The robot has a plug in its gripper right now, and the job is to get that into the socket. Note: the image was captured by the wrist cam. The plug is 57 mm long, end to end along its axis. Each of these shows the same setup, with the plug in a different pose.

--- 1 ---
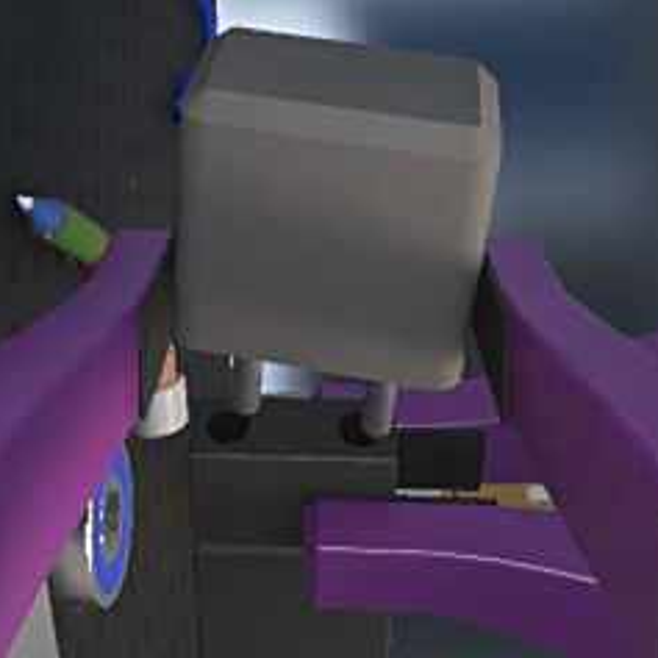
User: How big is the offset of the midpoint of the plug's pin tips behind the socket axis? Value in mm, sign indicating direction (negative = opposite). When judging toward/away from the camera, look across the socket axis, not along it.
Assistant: 0.2
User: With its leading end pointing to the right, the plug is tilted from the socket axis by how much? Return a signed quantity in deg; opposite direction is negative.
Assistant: -5

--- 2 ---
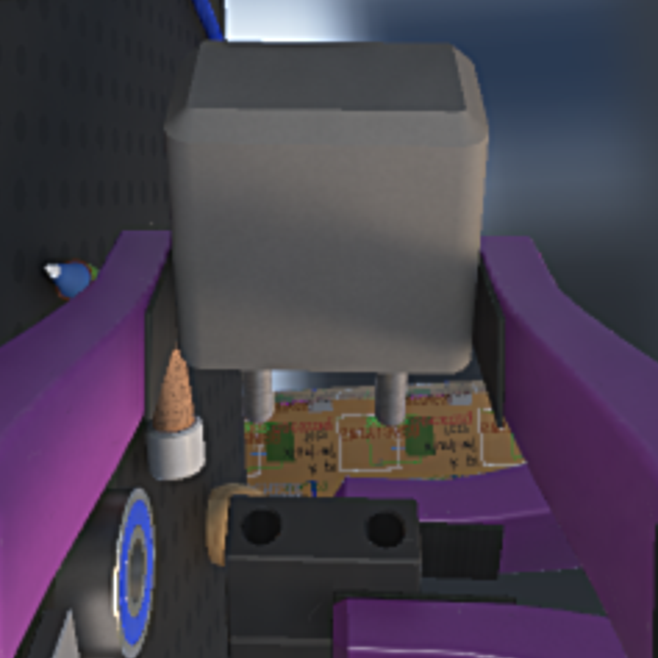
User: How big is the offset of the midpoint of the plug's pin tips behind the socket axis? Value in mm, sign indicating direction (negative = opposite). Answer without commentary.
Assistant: 0.0
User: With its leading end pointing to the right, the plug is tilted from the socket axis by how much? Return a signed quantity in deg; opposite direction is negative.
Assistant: 0

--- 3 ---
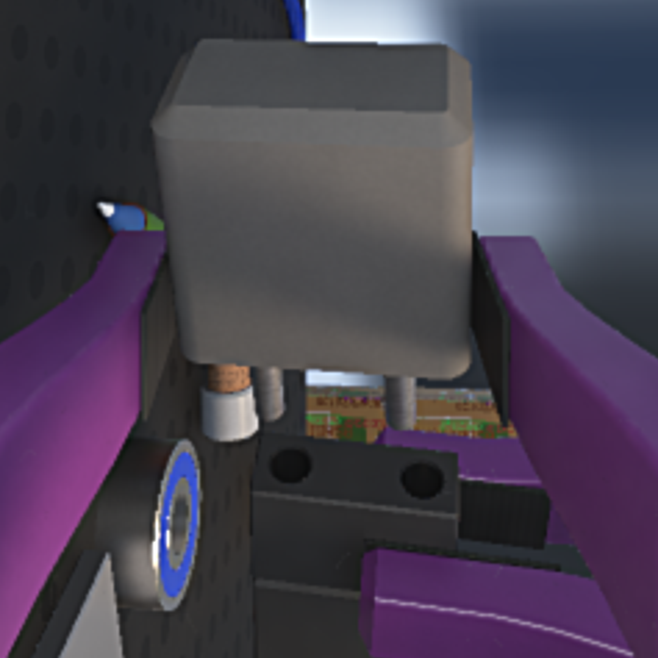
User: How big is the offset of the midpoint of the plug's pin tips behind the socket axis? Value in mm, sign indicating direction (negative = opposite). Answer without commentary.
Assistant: 2.9
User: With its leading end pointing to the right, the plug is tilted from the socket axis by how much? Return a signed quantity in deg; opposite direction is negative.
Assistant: 3

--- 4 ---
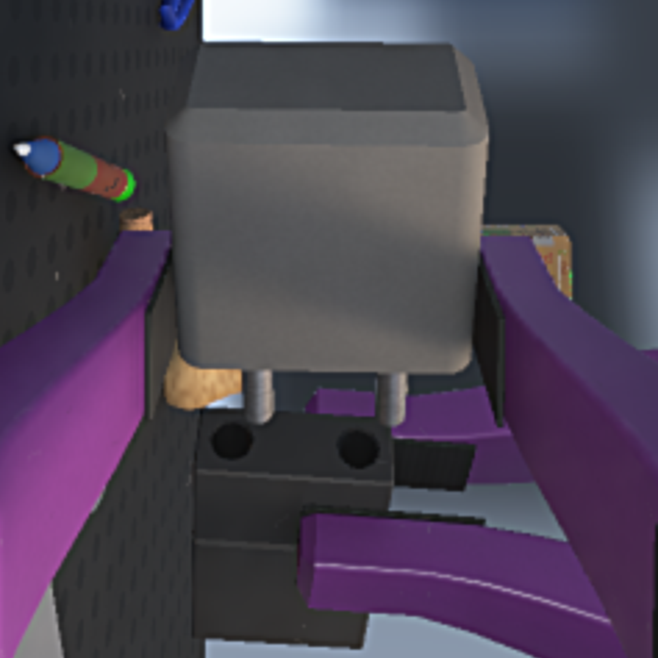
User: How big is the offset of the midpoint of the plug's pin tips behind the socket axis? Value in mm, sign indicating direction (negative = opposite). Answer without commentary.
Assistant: -1.0
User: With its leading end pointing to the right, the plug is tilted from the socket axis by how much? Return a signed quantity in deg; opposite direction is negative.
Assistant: 4

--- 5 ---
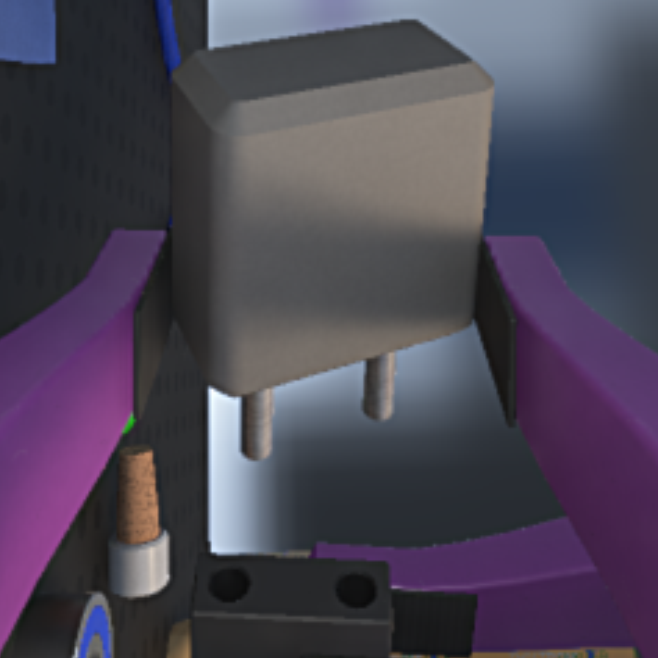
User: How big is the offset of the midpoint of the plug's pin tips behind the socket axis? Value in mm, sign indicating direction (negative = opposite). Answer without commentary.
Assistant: -1.0
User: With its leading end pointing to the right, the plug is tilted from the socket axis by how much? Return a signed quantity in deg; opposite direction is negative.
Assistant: 0

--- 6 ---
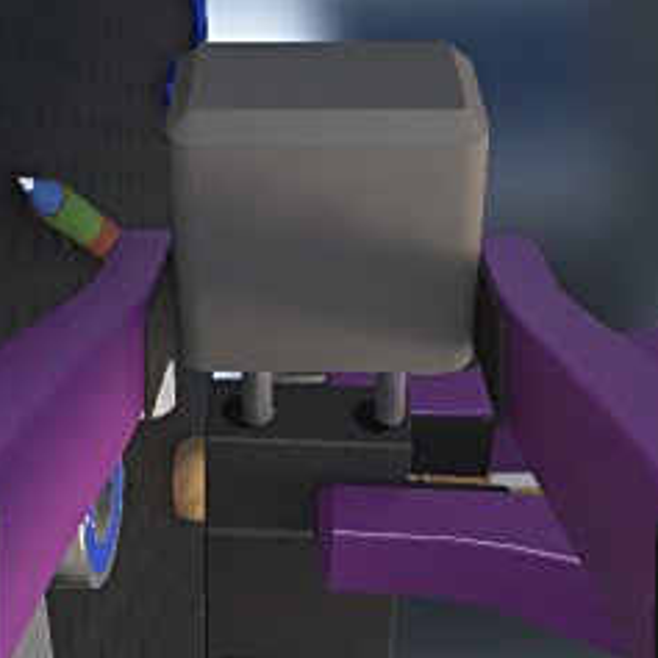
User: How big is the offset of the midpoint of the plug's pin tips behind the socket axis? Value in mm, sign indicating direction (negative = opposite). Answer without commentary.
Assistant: -1.0
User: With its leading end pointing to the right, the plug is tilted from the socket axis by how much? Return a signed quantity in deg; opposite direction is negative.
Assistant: 2

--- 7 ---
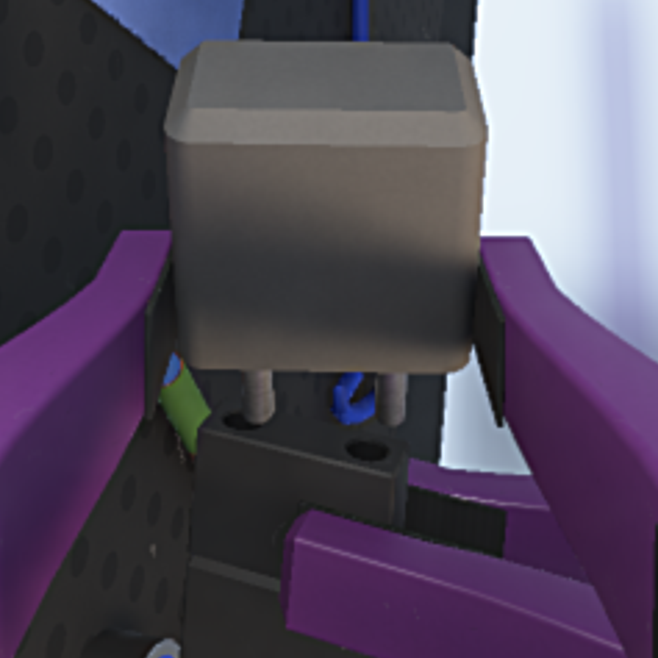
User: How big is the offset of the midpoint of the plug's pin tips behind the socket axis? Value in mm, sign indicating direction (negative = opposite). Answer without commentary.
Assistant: -0.5
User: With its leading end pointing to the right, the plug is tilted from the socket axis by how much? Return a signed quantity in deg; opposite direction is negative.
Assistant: 3

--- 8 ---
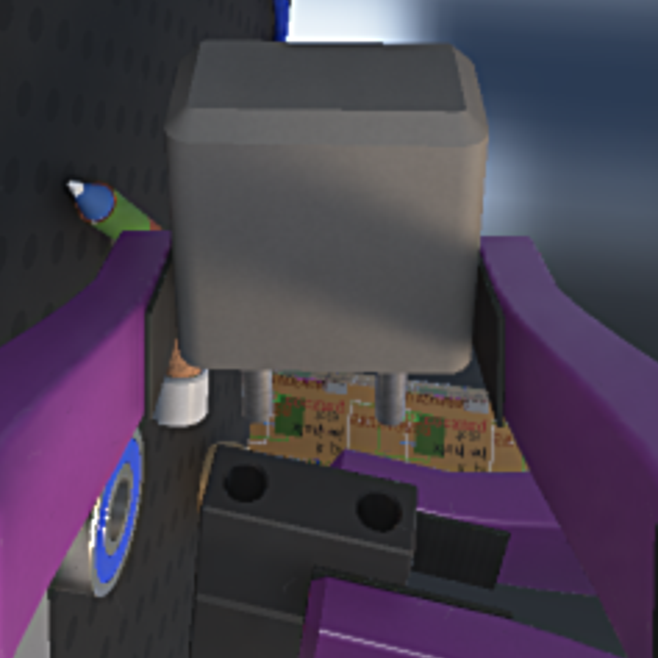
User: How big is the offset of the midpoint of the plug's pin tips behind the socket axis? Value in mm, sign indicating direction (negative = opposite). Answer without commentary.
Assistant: 8.0
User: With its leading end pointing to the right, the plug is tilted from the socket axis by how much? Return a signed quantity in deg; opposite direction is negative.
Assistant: 6
